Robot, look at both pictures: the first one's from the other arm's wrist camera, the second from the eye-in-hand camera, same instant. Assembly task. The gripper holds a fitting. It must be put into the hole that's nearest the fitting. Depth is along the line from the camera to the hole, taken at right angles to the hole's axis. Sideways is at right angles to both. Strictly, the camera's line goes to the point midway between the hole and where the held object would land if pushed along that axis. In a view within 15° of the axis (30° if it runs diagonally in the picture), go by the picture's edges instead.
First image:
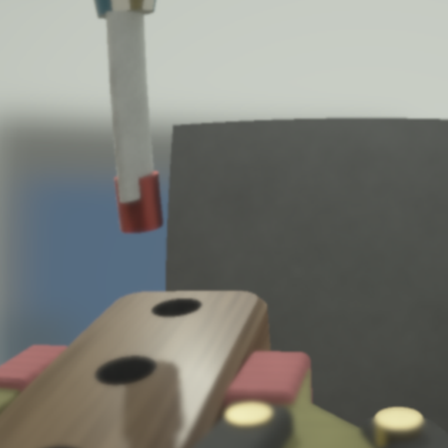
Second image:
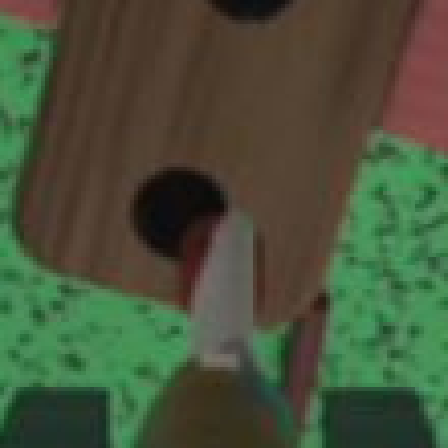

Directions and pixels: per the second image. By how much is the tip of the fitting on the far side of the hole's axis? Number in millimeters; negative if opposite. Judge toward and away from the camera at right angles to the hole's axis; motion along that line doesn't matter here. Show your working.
The second image: tip at [222, 253], hole at [180, 214]
The first image: tip at [142, 227], hole at [176, 307]
Let g be the gap along the axis, d the offset away from the second image's camera, and s the offset to the right in the second image
s ≈ 3.7 mm
In the second image it looks 2.8 mm out along the axis: 0.3 g + 0.95 d - 0.03 s = 2.8
In the first image it looks 12.8 mm out along the axis: 0.94 g + 0.34 d + 0.06 s = 12.8
Solving: g = 13.9 mm, d = -1.3 mm
Answer: -1.3
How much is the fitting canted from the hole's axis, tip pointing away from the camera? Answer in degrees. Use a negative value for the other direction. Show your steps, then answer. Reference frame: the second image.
Tip at [222, 253]
30 mm back along its center line: [217, 399]
If it were straight, that would be at [215, 399]
The difference has a component of 0.1 px towards the camera
At about 14.03 px/mm, that's 0.1 / 14.03 = 0.0 mm
Its rear end leans asin(0.0 / 30) = 0° that way
Answer: 0
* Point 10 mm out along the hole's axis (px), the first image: [169, 248]
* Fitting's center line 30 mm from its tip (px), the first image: [126, 31]
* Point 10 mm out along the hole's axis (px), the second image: [176, 251]
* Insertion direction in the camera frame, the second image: [0.00, -0.32, 0.95]
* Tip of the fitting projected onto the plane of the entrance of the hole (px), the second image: [224, 201]
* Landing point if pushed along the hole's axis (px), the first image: [153, 312]
